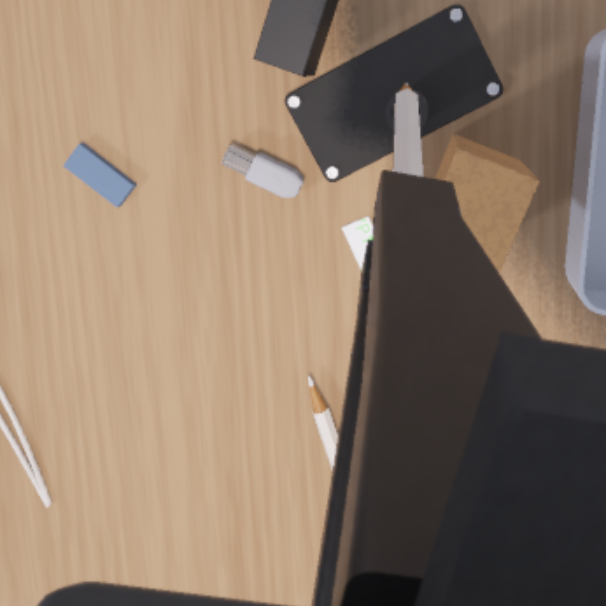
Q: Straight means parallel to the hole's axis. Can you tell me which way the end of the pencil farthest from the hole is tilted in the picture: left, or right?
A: Right
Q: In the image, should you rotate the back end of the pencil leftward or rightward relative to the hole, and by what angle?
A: Leftward, 2°
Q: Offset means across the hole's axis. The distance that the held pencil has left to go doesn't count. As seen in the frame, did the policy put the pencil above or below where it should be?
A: Above
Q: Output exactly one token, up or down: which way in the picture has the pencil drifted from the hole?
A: up
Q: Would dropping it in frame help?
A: Yes
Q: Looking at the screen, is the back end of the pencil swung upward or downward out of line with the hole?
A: downward
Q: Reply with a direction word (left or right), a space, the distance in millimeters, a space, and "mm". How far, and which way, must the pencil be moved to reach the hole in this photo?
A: left 1.3 mm
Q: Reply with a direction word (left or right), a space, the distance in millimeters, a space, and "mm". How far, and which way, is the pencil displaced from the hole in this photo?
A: right 1.3 mm
